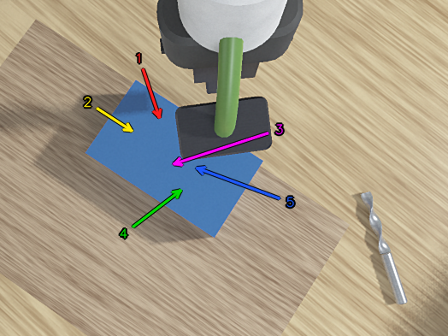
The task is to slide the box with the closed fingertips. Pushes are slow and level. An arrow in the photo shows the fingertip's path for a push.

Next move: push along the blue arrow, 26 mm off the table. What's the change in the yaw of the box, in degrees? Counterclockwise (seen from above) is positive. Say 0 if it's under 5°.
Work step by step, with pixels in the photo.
The push goes from (278, 198) to (197, 168).
In the photo, it goes mostly left.
The center of mass is at (175, 160).
The push's line passes through the center of mass.
Pushing left, through the center of mass, slides it with almost no turn.
Answer: 0
